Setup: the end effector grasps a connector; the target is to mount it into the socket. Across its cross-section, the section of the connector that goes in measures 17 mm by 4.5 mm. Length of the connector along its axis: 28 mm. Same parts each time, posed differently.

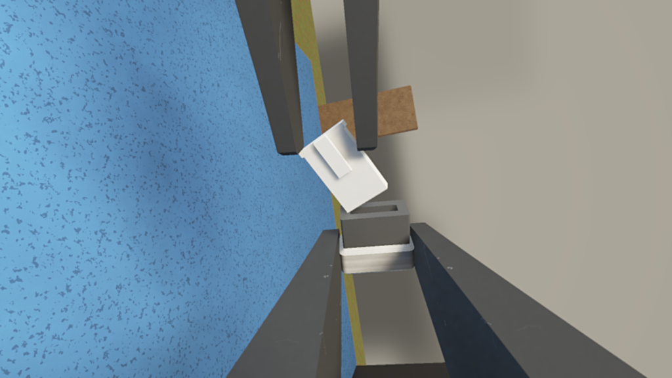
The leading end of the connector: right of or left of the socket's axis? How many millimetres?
left, 2 mm
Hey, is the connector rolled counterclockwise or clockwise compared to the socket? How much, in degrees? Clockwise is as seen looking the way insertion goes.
clockwise, 7°
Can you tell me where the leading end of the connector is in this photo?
x=367, y=198
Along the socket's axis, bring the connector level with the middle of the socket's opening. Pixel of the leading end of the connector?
x=368, y=209

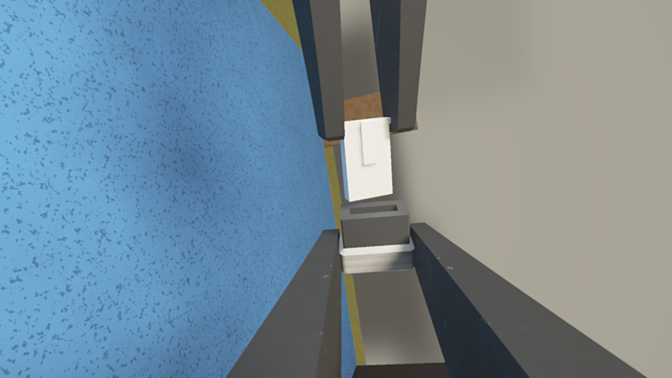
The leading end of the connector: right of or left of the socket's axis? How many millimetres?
left, 1 mm
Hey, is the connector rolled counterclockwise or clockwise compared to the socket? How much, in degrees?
counterclockwise, 21°
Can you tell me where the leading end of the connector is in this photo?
x=368, y=196
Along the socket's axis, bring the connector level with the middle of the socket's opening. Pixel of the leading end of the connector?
x=369, y=205
